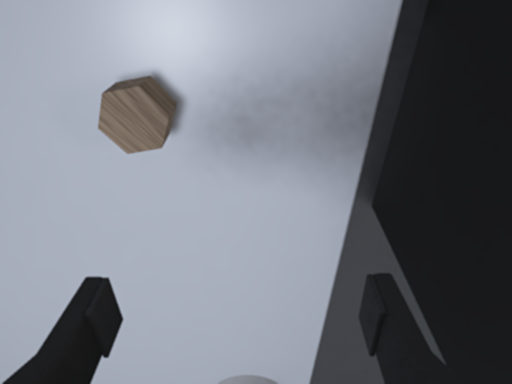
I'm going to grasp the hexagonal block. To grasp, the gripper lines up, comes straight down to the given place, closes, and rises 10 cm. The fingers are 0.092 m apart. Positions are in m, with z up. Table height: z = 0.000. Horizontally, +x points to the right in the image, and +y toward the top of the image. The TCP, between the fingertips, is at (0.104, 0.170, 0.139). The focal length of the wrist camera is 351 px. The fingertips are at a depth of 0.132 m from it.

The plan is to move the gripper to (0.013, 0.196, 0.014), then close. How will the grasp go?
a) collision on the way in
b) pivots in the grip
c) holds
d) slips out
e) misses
c

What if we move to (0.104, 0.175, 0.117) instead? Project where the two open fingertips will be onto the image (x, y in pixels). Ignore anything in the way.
(132, 251) and (350, 248)

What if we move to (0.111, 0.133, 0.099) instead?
(170, 286) and (345, 284)
